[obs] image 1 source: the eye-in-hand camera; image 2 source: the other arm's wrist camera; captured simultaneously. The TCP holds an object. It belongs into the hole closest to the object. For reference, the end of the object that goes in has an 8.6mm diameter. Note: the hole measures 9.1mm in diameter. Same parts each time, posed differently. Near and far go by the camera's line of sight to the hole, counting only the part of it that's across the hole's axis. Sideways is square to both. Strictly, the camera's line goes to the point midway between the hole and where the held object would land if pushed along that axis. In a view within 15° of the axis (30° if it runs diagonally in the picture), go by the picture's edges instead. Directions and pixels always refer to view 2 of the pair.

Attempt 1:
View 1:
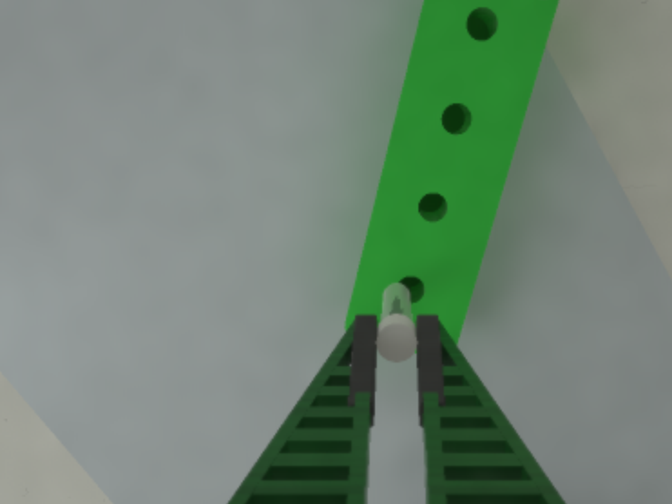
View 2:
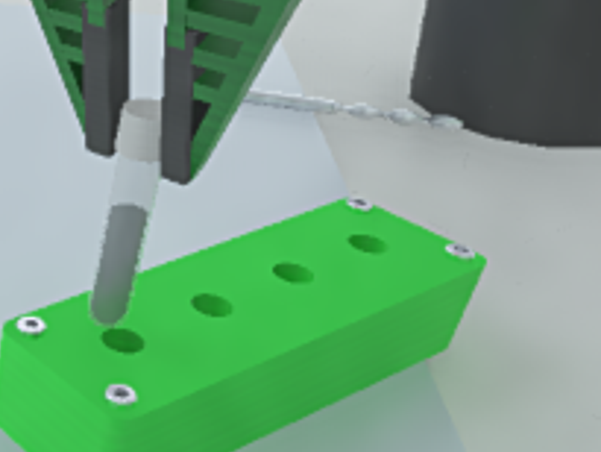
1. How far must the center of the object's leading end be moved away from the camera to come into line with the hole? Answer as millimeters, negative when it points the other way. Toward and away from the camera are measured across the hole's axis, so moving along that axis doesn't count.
-1.3
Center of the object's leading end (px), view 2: (104, 324)
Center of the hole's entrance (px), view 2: (122, 340)
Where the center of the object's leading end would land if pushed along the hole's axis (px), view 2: (102, 332)
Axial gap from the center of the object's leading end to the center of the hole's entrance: 2.2 mm

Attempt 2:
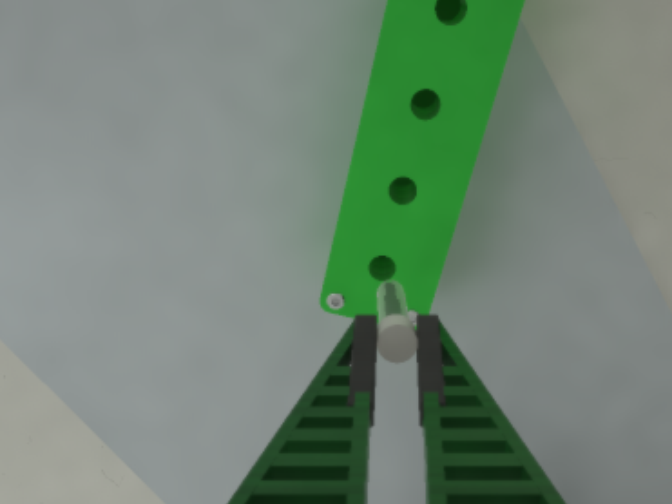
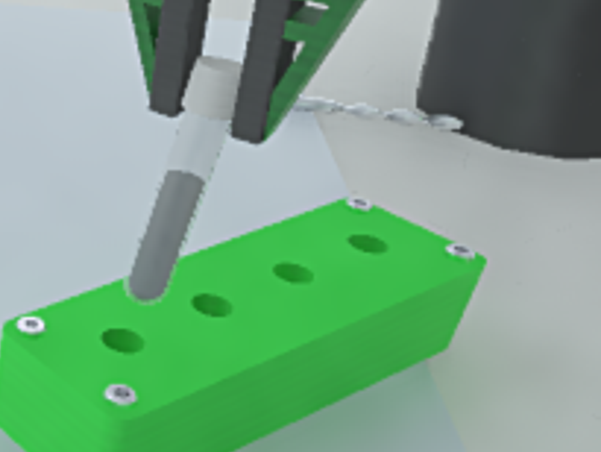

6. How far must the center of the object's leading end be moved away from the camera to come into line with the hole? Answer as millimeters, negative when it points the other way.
+3.2
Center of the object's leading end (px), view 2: (140, 301)
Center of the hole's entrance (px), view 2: (122, 340)
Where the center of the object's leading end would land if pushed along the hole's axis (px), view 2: (128, 350)
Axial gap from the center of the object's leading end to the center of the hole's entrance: 12.8 mm

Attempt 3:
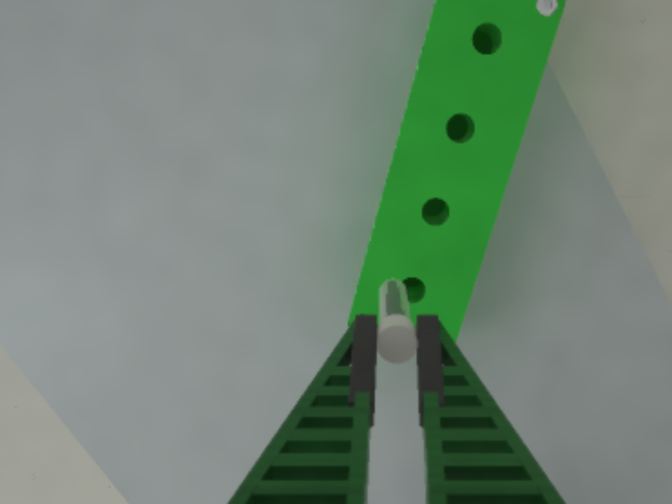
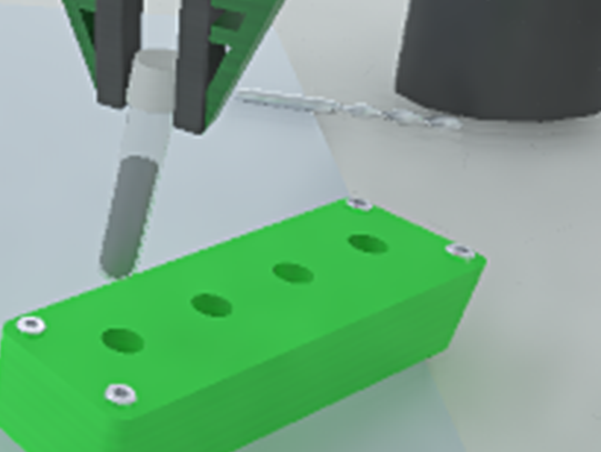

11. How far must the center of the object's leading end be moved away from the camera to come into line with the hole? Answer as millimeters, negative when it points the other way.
-5.7
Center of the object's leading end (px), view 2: (113, 278)
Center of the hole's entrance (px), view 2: (122, 340)
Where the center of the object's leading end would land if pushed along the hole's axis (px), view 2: (104, 321)
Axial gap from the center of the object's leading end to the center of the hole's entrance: 11.6 mm
